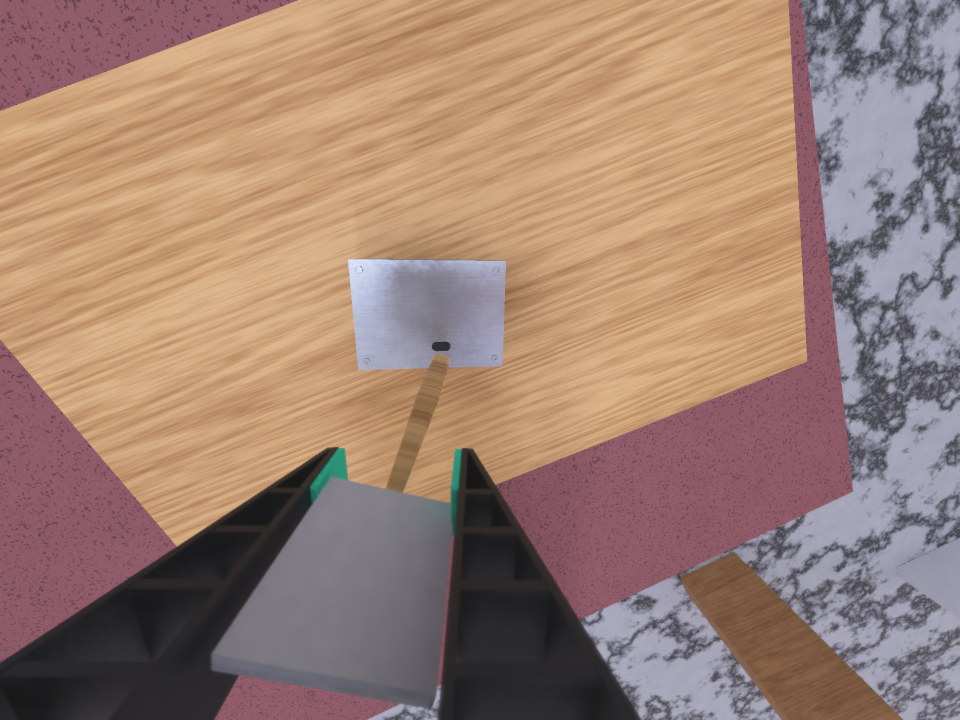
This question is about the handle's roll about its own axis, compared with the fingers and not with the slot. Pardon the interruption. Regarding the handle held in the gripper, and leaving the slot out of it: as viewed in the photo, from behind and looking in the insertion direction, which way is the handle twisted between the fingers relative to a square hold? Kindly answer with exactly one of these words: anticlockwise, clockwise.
clockwise
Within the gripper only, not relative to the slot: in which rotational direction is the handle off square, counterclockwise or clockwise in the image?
Clockwise
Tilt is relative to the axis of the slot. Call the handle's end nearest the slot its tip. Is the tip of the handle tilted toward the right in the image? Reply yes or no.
yes
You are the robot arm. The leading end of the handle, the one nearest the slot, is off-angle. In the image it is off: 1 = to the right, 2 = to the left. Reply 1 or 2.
1
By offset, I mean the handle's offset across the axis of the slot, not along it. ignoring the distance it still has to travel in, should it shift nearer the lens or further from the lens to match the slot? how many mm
nearer the lens, 3 mm
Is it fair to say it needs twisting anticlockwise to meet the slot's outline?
Yes
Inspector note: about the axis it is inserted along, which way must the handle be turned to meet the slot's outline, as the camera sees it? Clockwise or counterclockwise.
counterclockwise
